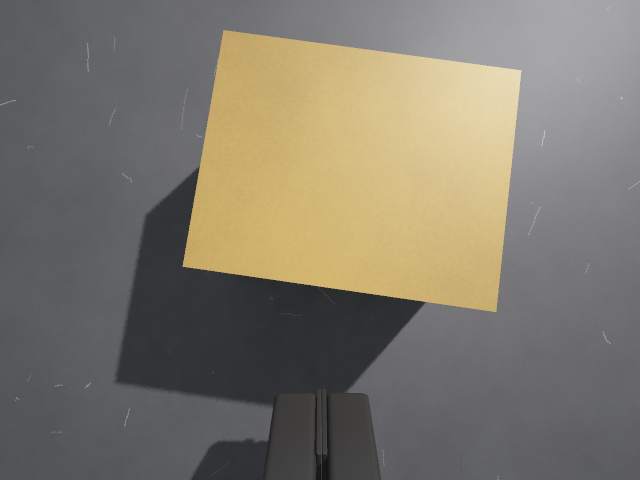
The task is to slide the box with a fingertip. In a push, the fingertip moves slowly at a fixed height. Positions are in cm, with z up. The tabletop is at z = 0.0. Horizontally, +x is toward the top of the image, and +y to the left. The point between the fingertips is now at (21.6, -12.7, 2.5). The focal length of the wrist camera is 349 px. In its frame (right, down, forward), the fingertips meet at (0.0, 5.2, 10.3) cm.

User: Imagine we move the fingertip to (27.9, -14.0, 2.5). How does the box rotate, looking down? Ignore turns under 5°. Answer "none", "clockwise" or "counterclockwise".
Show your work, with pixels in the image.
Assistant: The push goes from (321, 417) to (366, 203).
In the image, it goes mostly up.
The center of mass is at (347, 188).
The push's line passes right of the center of mass.
Pushing up, right of the center of mass, turns it counterclockwise.
Answer: counterclockwise
